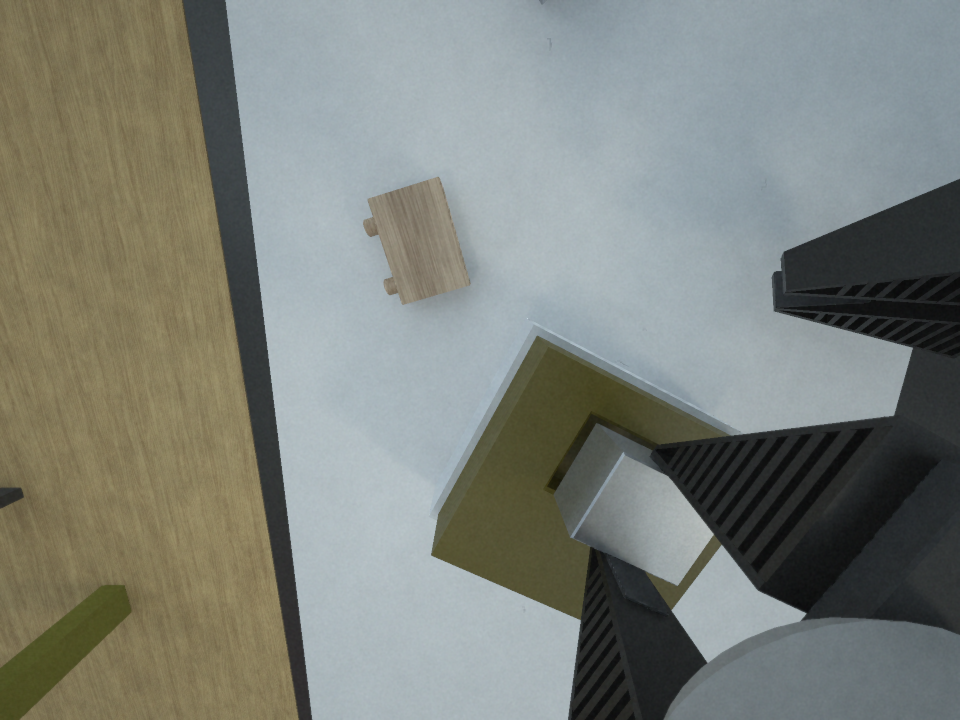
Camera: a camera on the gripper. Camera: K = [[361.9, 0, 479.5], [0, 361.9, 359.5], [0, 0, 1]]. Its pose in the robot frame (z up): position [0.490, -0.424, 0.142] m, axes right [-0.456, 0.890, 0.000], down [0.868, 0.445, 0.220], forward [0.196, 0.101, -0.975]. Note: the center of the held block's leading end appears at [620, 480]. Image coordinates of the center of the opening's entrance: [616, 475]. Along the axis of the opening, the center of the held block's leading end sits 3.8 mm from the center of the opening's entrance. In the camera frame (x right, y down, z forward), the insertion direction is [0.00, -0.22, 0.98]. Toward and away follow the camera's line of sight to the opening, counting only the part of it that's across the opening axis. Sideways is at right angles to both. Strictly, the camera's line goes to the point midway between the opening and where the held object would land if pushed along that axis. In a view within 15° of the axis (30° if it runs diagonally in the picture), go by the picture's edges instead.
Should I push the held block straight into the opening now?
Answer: Yes. It's lined up and straight, so slide it straight in.

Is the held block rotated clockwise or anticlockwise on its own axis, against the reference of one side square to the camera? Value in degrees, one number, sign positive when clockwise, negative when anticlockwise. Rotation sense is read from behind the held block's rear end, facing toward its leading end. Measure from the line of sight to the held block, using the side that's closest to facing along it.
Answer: -25

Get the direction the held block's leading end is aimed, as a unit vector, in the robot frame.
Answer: [0.03, 0.00, -1.00]

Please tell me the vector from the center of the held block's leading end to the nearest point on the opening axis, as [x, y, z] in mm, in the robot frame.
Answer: [0.0, 0.1, 0.0]

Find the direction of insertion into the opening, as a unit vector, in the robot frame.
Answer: [0.00, 0.00, -1.00]
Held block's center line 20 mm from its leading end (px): [645, 513]
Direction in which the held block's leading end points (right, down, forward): [-0.02, -0.19, 0.98]
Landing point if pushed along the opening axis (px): [616, 475]
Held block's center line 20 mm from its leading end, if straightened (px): [643, 515]
